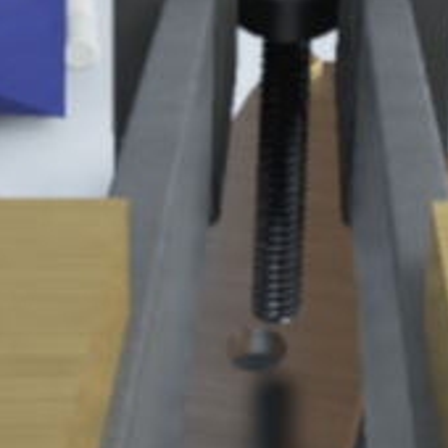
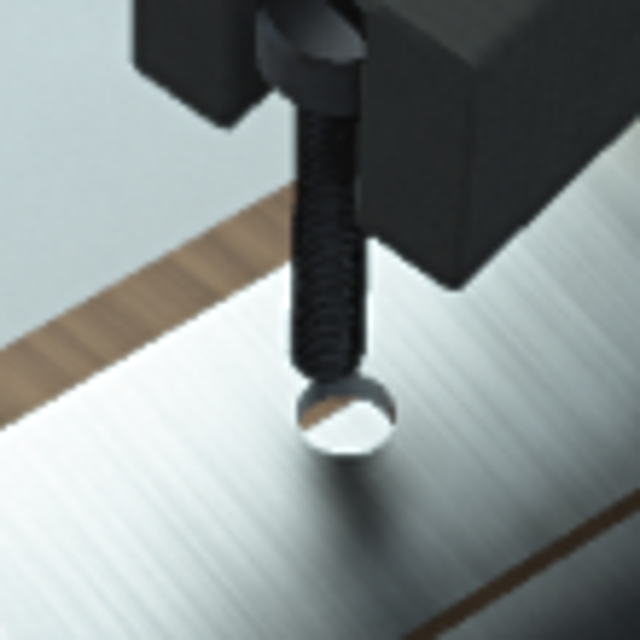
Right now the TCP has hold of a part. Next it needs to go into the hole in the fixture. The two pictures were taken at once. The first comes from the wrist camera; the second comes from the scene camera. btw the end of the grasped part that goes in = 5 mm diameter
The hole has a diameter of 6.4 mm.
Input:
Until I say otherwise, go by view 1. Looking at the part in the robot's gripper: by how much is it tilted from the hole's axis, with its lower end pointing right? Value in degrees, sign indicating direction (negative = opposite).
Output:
0
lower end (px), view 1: x=276, y=309
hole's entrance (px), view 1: x=255, y=348
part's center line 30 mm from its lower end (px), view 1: x=287, y=32
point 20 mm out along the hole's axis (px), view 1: x=260, y=171
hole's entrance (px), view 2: x=345, y=412
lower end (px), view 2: x=326, y=353
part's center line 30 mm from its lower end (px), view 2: x=338, y=63
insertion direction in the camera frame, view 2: [-0.06, 0.57, 0.82]
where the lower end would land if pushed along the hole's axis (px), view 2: x=324, y=394
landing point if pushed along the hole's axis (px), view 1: x=274, y=349
